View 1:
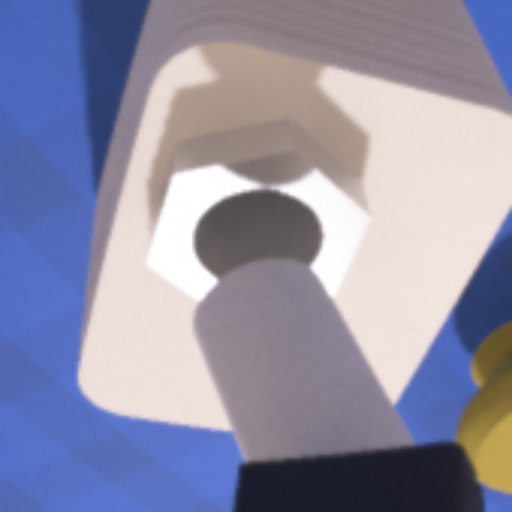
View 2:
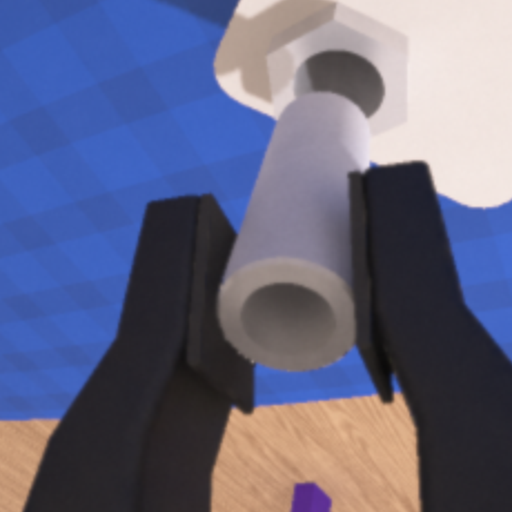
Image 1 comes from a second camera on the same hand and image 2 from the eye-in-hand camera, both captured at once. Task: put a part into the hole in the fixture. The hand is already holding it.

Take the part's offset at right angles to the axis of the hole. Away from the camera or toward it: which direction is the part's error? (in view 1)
Toward the camera.
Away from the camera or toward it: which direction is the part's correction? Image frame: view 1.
Away from the camera.
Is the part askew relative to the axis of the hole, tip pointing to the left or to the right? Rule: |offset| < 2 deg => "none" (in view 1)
left
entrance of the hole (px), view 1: (258, 241)
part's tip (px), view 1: (260, 312)
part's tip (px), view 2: (322, 136)
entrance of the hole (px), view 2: (338, 89)
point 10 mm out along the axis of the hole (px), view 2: (333, 119)
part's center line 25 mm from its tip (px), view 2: (309, 204)
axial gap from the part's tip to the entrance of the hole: 14.9 mm
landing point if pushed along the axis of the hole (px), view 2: (330, 90)
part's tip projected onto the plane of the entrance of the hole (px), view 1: (253, 233)
